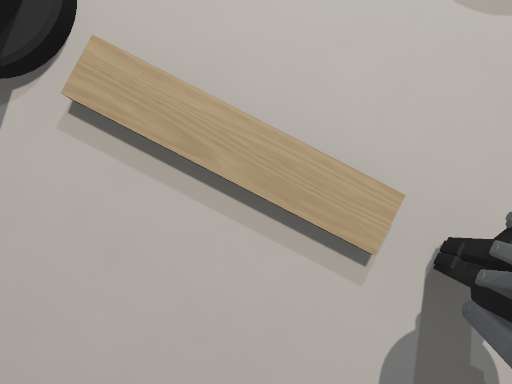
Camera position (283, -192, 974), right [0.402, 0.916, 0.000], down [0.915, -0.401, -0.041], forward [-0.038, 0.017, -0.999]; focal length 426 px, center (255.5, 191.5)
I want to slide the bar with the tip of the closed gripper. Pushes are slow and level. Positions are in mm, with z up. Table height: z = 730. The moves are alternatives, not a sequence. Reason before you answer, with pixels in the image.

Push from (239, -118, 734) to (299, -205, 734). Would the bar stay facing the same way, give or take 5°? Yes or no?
Center of mass: (233, 145)
Path: (343, 88) to (246, 246)
Looking along the push, its line passes 36 mm left of the center of mass.
Pushing on the left turns it clockwise.
Answer: No

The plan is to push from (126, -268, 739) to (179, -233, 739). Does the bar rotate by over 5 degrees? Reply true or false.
Center of mass: (233, 145)
Path: (19, 8) to (113, 69)
The line of the push goes through the center of mass.
That leaves almost no lever to turn it.
Answer: false

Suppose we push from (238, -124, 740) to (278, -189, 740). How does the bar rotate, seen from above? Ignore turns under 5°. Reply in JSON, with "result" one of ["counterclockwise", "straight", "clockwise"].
Center of mass: (233, 145)
Path: (334, 86) to (256, 199)
Looking along the push, its line passes 28 mm left of the center of mass.
Pushing on the left turns it clockwise.
Answer: {"result": "clockwise"}
